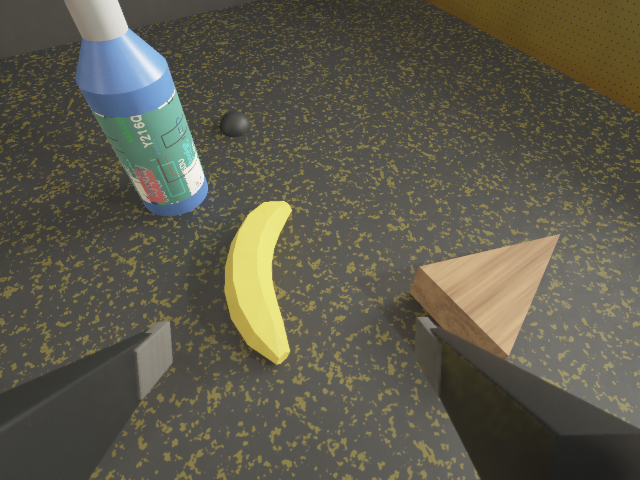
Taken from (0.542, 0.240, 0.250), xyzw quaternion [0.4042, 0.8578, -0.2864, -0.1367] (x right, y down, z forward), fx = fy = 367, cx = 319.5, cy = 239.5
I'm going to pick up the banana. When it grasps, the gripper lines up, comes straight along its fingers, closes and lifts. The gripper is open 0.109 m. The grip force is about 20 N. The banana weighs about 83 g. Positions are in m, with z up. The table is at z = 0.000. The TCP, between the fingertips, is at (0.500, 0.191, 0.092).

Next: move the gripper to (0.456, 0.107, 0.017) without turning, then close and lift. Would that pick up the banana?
Yes.
